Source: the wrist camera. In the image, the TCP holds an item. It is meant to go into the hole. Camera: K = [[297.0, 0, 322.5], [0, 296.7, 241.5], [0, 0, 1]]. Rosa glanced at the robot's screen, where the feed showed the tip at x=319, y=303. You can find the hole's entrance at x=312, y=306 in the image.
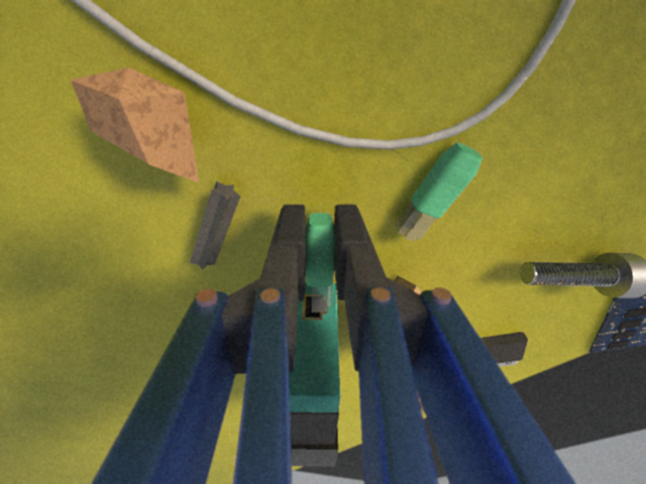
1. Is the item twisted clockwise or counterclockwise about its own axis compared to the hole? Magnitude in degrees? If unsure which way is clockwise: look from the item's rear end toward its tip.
counterclockwise, 2°
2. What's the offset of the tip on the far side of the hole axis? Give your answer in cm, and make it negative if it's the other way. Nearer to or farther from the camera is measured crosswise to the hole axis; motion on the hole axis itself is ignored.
0.0
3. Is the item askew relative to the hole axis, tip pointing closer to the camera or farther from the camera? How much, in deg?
closer, 10°
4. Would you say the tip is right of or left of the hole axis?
right
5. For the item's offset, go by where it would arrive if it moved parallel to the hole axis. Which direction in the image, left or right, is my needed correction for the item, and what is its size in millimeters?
Left, 3 mm
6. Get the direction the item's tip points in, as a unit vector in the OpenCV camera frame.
[-0.02, 0.85, 0.53]
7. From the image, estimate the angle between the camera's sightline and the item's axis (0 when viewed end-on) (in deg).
46°
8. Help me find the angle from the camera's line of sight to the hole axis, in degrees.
36°
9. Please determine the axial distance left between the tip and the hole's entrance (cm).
0.2 cm
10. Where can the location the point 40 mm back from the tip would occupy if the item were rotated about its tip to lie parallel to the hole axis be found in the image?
x=320, y=238
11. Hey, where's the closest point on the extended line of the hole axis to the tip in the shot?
x=312, y=303
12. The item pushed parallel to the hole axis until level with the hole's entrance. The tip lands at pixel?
x=319, y=306
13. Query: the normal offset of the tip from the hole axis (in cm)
0.3 cm
